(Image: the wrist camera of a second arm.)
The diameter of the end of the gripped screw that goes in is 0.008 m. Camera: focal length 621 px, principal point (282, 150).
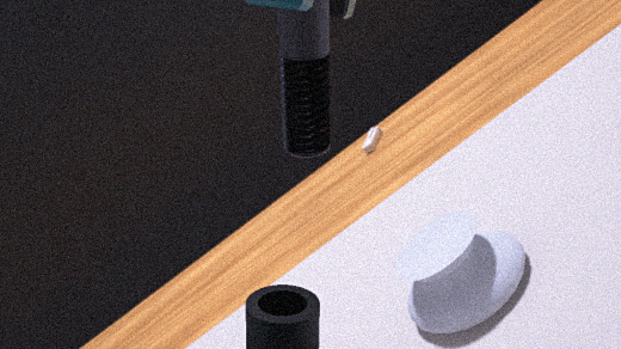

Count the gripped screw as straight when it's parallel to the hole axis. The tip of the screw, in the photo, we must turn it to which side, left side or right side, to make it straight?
left

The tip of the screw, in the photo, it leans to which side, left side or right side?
right

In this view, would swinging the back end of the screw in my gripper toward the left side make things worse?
Yes

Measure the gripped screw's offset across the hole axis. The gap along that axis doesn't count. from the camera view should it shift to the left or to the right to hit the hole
to the left

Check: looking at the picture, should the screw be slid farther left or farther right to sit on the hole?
Farther left

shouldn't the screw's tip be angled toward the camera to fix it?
yes

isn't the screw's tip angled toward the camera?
no

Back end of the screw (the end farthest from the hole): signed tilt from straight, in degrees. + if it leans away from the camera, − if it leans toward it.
-9°

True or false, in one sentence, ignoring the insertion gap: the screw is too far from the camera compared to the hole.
False, it is not too far from the camera.

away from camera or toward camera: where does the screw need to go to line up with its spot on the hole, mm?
away from camera, 2.4 mm
